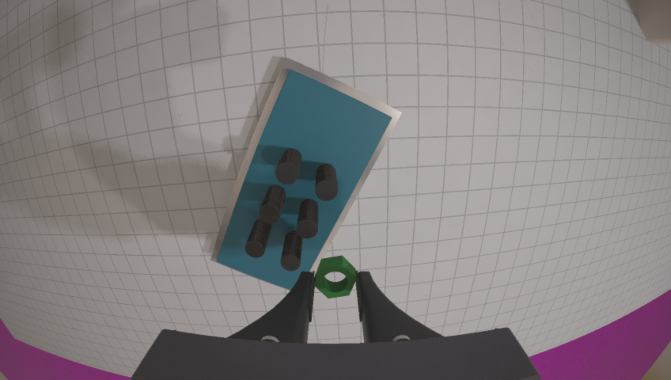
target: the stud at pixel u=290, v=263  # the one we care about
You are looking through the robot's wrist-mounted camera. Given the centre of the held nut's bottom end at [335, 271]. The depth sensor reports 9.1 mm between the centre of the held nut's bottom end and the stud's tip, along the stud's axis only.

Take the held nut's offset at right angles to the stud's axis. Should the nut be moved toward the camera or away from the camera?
away from the camera
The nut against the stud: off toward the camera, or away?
toward the camera
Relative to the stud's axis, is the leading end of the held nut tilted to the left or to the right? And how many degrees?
Right, 2.6°
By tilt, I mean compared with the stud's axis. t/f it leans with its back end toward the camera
true
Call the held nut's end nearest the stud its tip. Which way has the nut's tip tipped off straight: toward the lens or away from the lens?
Away from the lens, by 5.9°.
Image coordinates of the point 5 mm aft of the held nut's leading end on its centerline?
[335, 277]
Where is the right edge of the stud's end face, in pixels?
[300, 264]
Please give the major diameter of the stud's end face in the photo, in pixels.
20 px
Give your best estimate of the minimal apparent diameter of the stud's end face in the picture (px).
16 px
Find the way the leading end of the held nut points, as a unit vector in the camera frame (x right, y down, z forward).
[0.00, -0.28, 0.96]
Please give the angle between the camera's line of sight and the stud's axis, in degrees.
36.7°
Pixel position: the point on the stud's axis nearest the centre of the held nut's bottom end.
[288, 275]
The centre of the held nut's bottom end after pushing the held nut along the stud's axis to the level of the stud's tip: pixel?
[334, 260]
